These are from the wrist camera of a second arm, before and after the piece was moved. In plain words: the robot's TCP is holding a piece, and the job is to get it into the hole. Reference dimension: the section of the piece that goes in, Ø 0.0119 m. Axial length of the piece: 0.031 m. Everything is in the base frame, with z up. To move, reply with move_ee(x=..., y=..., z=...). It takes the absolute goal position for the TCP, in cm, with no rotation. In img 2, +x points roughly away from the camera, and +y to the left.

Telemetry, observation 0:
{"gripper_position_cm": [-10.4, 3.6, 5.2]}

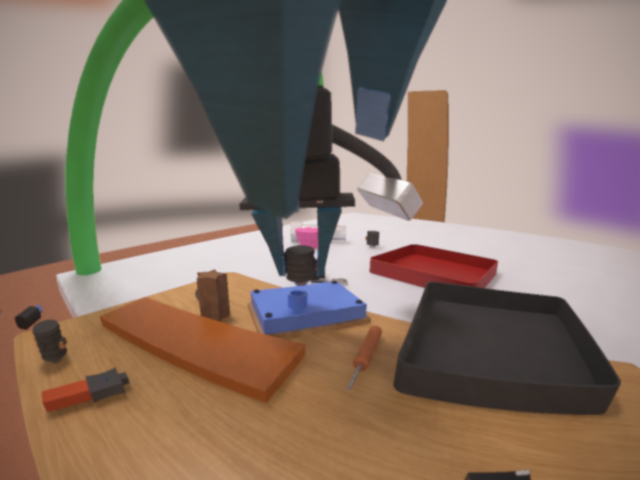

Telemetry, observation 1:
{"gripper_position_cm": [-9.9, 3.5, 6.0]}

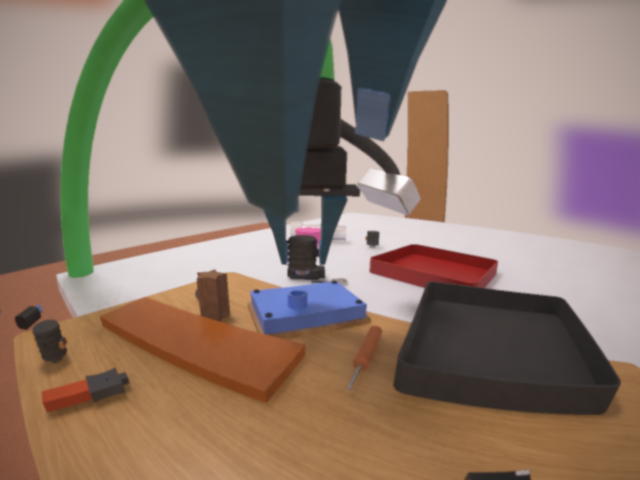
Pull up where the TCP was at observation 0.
[-10.4, 3.6, 5.2]
